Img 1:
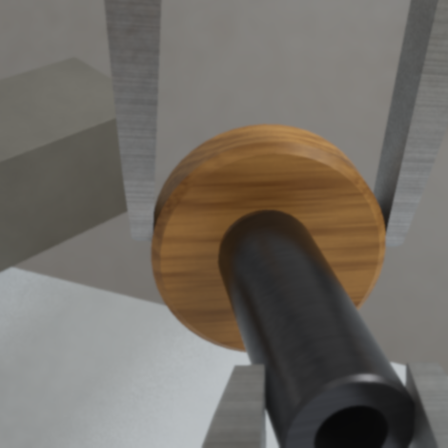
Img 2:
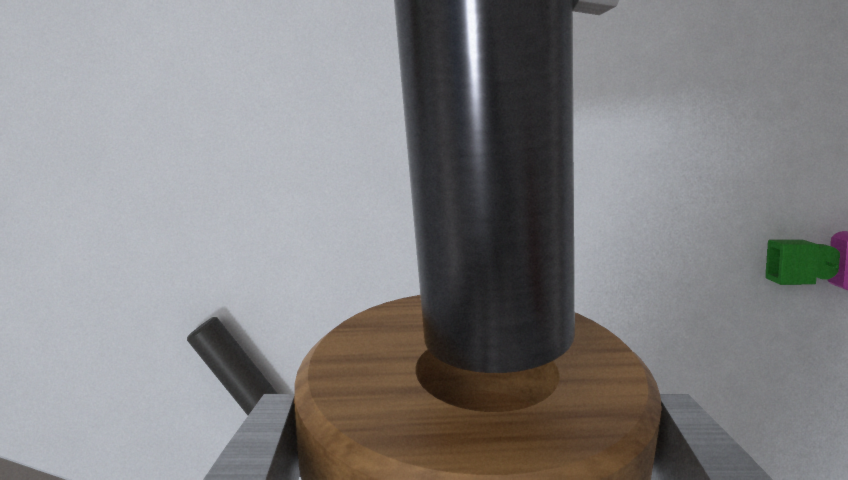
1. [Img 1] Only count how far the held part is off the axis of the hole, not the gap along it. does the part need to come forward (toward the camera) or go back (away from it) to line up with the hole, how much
back, 3.5 mm
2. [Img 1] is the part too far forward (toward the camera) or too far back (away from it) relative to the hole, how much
too far forward, 3.5 mm
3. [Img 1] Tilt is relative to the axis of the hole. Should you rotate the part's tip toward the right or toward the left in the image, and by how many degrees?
Toward the right, 4.7°
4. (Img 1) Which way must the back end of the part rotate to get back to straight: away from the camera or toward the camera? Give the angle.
Toward the camera, 1.9°
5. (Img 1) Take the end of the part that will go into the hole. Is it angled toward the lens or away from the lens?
Toward the lens
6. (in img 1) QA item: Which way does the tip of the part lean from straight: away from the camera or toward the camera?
The tip leans 1.9° toward the camera.
